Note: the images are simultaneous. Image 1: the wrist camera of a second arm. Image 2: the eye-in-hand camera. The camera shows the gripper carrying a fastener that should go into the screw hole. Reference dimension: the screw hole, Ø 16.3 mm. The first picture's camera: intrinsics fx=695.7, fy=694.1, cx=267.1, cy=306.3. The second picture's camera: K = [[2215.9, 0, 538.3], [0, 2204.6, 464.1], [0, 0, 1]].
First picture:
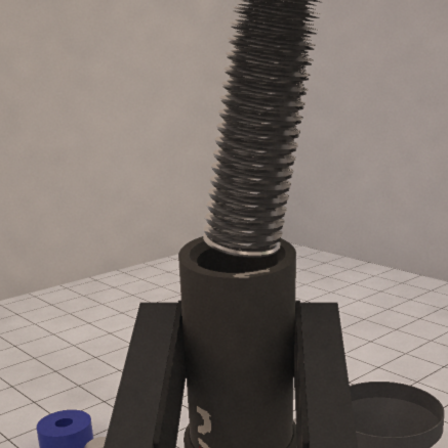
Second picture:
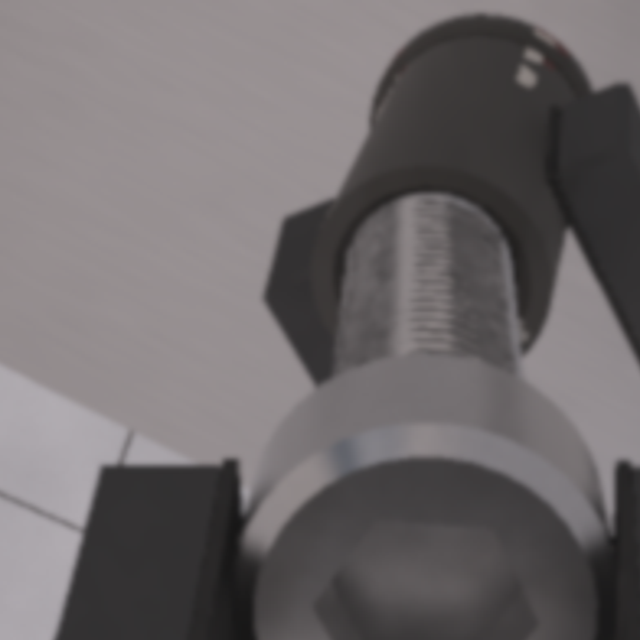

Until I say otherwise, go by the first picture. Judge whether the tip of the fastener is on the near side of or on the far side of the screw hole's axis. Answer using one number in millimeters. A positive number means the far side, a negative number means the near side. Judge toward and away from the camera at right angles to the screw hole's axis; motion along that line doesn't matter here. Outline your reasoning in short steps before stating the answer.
The first picture: tip at (241, 243), screw hole at (237, 252)
The second picture: tip at (429, 270), screw hole at (431, 281)
Let g be the gap along the axis, d the offset away from the first picture's camera, and s the offset to the right in the first picture
s ≈ 0.8 mm
In the first picture it looks 1.8 mm out along the axis: 0.92 g + 0.39 d = 1.8
In the second picture it looks -0.9 mm out along the axis: 0.4 g - 0.64 d - 0.66 s = -0.9
Solving: g = 1.4 mm, d = 1.4 mm
So: 1.4
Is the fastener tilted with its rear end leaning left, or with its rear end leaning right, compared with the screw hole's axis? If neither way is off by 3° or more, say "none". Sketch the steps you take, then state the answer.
Tip at (241, 243)
30 mm back along its center line: (264, 91)
If it were straight, that would be at (238, 90)
The difference has a component of 26.2 px right
At about 5.52 px/mm, that's 26.2 / 5.52 = 4.7 mm
Its rear end leans asin(4.7 / 30) = 9° that way, so its tip points left
So: right
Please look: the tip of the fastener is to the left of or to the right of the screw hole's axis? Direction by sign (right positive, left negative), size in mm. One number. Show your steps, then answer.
Tip at (241, 243), screw hole at (237, 252)
Gap along the axis ≈ 1.3 mm
Pushed straight in, it lands at (241, 249)
Its miss has a component of 3.8 px right
Scale that way ≈ 5.0 px/mm
Offset = 3.8 / 5.0 = 0.8 mm
So: 0.8
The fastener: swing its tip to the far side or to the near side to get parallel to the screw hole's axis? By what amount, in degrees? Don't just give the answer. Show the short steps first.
If it were straight, the fastener would be seen about 67° from end-on
It's seen about 69° from end-on
Its rear end leans 69 - 67 = 2° to the far side, so its tip points to the near side
So: 2° to the far side
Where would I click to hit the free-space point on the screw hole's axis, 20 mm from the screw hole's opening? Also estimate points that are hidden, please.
(235, 154)
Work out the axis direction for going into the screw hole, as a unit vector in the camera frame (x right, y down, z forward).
[0.00, 0.89, 0.46]
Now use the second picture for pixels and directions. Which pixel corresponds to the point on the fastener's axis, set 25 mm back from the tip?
(428, 353)
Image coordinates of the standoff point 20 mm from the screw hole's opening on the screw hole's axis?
(401, 366)
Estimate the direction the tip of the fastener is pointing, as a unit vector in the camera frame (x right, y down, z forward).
[-0.04, -0.37, 0.93]
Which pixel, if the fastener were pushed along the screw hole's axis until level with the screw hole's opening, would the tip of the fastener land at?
(431, 265)
